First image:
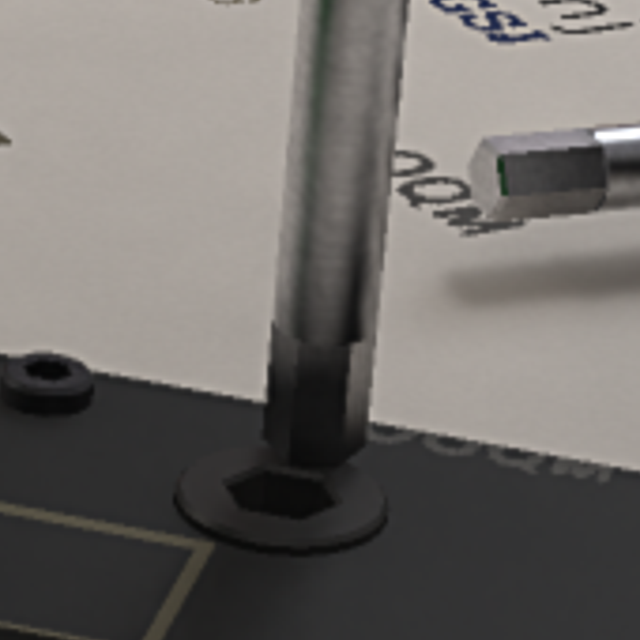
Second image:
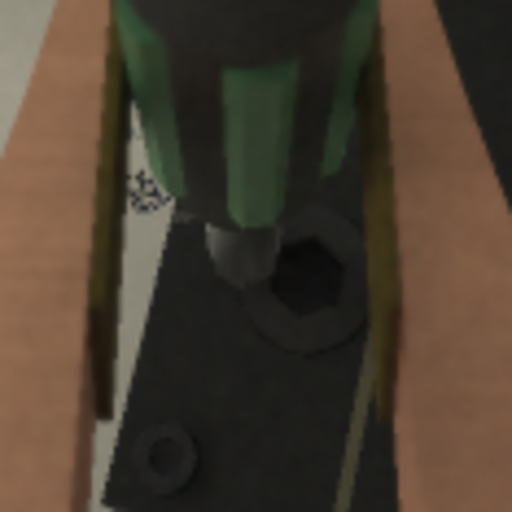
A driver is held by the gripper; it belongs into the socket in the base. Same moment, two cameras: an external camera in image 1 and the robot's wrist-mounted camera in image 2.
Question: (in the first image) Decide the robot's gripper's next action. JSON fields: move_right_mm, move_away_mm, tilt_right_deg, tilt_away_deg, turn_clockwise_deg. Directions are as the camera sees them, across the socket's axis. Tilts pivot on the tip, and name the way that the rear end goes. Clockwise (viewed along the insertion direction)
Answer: {"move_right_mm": -1.8, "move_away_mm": -6.7, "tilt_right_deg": 1, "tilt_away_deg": 3, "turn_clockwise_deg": 14}
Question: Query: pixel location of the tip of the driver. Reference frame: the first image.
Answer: (313, 447)
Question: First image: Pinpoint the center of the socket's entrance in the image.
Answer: (282, 491)
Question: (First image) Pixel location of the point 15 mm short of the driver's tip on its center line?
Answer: (330, 257)
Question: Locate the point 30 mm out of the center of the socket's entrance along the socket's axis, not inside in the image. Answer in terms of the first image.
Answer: (323, 88)
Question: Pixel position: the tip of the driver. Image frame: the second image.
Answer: (244, 254)
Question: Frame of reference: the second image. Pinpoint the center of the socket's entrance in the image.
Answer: (307, 276)
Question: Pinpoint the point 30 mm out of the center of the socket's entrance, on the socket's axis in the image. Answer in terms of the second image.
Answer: (302, 224)
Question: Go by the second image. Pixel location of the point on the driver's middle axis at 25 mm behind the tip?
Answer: (244, 213)
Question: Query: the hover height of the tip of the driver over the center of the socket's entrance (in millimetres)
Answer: 0.3
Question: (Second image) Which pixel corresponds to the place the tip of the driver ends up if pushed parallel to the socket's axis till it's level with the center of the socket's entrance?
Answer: (244, 254)
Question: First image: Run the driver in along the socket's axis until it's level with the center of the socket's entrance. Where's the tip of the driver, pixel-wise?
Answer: (313, 451)
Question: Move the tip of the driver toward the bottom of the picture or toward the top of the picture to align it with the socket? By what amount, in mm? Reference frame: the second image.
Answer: 2.2 mm down
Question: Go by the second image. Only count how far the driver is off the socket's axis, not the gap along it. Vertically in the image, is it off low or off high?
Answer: High
